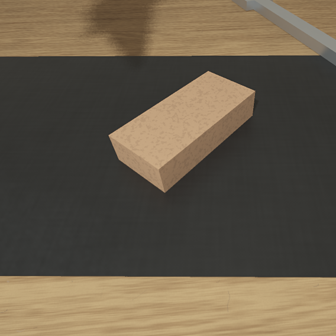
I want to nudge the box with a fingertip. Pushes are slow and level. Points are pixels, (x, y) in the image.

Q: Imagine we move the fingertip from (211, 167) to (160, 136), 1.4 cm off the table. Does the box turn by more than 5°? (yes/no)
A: yes
